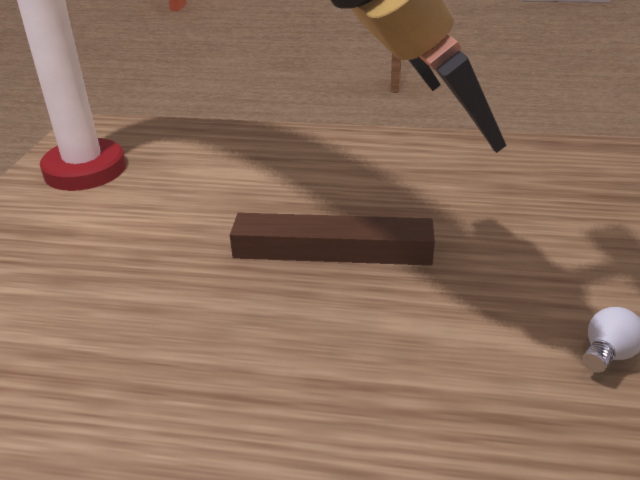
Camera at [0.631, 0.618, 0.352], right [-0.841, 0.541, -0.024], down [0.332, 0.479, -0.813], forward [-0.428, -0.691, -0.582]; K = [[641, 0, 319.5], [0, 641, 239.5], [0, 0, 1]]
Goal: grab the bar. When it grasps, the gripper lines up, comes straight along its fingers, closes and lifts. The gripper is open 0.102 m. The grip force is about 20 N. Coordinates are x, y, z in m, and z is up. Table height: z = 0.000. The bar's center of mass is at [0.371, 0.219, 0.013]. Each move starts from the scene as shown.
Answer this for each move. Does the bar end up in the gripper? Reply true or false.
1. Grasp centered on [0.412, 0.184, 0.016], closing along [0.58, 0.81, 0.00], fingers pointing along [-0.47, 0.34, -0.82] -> true
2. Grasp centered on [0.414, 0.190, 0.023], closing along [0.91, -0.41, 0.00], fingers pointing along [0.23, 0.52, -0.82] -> false
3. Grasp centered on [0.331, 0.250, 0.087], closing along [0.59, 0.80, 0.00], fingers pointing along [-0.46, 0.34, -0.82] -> false
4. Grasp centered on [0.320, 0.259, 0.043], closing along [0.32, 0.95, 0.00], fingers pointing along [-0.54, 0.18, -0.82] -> false
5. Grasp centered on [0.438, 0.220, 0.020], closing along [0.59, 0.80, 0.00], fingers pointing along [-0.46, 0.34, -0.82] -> false
